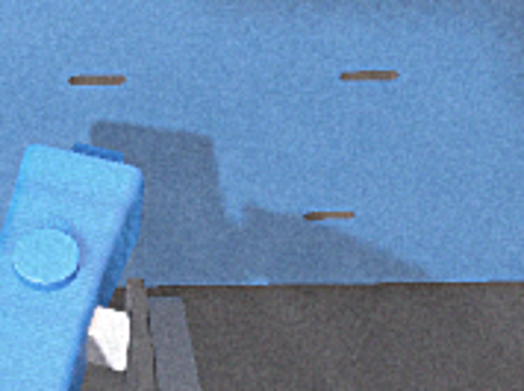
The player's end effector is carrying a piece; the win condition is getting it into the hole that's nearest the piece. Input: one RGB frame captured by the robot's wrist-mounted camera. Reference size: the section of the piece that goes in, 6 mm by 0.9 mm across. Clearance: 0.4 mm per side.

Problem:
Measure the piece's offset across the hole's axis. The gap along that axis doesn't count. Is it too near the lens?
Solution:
No
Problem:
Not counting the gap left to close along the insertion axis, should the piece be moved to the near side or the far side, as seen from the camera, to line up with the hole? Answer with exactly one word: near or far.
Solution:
near
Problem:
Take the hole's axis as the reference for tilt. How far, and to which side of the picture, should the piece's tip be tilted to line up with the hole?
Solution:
18° to the left
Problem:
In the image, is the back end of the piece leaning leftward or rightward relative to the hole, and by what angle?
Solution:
Leftward, 18°
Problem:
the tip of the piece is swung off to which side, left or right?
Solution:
right
